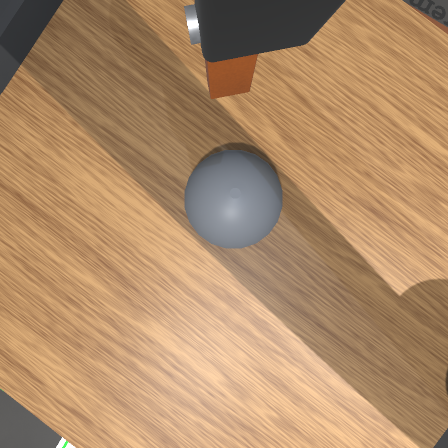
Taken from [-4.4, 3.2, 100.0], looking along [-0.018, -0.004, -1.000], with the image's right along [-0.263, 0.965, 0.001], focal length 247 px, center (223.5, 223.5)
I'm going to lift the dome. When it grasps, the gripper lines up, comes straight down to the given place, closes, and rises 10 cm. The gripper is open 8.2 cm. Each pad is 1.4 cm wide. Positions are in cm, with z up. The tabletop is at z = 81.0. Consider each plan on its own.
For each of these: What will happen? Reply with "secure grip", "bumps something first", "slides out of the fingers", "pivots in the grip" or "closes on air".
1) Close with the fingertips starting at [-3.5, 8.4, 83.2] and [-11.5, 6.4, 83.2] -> closes on air
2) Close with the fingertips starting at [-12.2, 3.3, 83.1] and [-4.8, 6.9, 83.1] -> slides out of the fingers
